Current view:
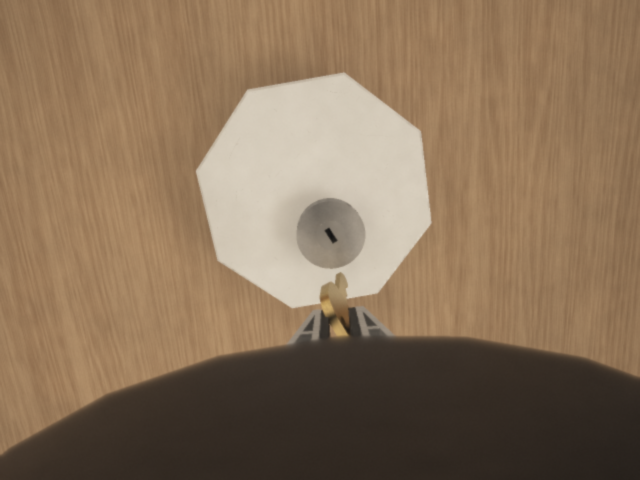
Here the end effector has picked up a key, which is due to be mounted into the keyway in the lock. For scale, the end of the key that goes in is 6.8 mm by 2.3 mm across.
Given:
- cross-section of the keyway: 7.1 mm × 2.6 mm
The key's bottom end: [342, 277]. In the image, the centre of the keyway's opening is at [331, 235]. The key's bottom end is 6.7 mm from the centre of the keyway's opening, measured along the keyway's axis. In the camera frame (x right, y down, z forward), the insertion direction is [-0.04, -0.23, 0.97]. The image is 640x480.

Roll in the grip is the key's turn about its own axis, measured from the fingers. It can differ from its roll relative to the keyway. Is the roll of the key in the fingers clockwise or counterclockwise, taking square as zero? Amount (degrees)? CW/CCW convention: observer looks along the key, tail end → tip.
25 degrees counterclockwise
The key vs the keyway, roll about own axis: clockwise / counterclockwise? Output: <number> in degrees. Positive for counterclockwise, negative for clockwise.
-3
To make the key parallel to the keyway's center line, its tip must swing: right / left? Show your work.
Tip at [342, 277]
30 mm back along its center line: [340, 308]
If it were straight, that would be at [348, 303]
The difference has a component of 9.4 px left
At about 2.81 px/mm, that's 9.4 / 2.81 = 3.3 mm
Its tail end leans asin(3.3 / 30) = 6° that way, so its tip points right
Answer: Left
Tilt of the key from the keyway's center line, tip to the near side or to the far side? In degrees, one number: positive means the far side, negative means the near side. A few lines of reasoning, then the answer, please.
If it were straight, the key would be seen about 19° from end-on
It's seen about 22° from end-on
Its tail end leans 22 - 19 = 3° to the far side, so its tip points to the near side
Answer: -3
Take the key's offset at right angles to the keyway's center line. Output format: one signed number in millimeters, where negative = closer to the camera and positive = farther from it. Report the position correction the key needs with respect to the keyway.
-17.3
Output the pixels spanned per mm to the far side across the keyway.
2.3
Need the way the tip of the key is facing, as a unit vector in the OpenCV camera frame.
[0.06, -0.29, 0.96]
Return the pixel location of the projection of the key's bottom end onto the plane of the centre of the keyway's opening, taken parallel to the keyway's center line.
[341, 272]
